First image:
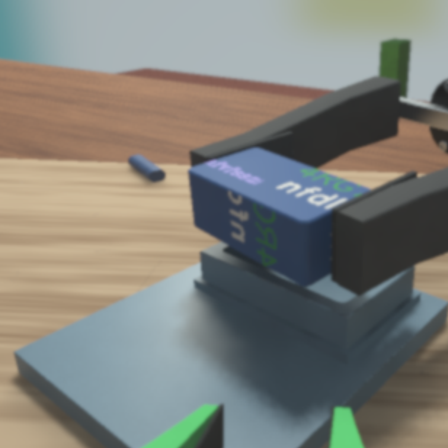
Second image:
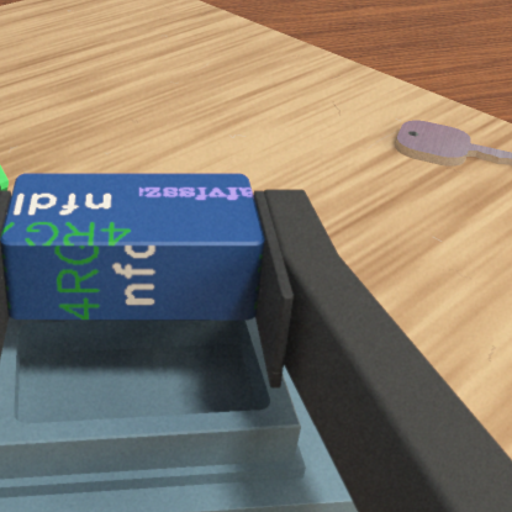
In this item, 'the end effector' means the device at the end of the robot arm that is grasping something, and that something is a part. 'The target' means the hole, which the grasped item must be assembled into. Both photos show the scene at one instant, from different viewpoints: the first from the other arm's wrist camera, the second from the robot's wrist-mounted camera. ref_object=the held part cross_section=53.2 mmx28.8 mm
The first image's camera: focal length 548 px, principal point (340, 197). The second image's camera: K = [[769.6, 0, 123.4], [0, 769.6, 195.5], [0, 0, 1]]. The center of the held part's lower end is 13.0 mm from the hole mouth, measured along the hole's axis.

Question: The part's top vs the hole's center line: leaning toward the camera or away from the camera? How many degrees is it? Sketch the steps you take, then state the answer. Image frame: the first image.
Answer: If it were straight, the part would be seen about 64° from end-on
It's seen about 61° from end-on
Its top leans 64 - 61 = 3° toward the camera, so its leading end points away from the camera
So: toward, 3°
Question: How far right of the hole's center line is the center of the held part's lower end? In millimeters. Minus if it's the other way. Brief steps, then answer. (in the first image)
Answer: Leading end at (279, 237), hole at (305, 257)
Gap along the axis ≈ 13.0 mm
Pushed straight in, it lands at (279, 273)
Its miss has a component of 26.3 px left
Scale that way ≈ 3.02 px/mm
Offset = 26.3 / 3.02 = 8.7 mm
So: -8.7
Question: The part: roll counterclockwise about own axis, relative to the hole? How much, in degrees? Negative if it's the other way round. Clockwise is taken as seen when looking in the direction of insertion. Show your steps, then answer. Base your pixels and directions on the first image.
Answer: Across its leading end, its midline runs from (244, 254) to (310, 222)
Matched to the hole, that would run from (247, 255) to (307, 221)
So it's rolled about 6° clockwise
So: -6
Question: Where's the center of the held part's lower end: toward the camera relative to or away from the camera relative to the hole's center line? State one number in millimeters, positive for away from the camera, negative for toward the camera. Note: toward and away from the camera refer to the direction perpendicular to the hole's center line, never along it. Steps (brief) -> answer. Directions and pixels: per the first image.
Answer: The first image: leading end at (279, 237), hole at (305, 257)
The second image: leading end at (132, 280), hole at (137, 364)
Let g be the gap along the axis, d the offset away from the first image's camera, and s the offset to the right in the first image
s ≈ -8.7 mm
In the first image it looks 6.4 mm out along the axis: 0.88 g + 0.48 d + 0.01 s = 6.4
In the second image it looks 18.6 mm out along the axis: 0.7 g - 0.47 d - 0.54 s = 18.6
Solving: g = 13.0 mm, d = -10.3 mm
So: -10.3
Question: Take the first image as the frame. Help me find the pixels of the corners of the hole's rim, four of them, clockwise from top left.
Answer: (218, 250), (276, 222), (396, 266), (344, 304)
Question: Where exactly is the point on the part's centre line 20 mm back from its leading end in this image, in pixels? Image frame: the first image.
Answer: (276, 179)
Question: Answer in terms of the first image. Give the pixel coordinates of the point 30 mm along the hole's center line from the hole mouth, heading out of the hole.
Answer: (306, 175)
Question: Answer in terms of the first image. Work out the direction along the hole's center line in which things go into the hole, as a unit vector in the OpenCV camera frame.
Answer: [-0.03, 0.93, 0.38]
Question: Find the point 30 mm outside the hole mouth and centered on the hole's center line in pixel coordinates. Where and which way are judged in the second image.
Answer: (141, 258)
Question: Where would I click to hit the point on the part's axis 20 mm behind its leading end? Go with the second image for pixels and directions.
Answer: (132, 205)
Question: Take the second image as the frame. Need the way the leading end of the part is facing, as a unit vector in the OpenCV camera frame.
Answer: [0.01, 0.86, 0.52]
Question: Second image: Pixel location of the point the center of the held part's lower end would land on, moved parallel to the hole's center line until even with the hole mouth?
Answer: (130, 322)
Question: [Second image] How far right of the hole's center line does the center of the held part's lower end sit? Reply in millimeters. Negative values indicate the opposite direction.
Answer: -1.9
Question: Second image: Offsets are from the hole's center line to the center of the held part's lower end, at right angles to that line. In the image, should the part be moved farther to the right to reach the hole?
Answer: Yes
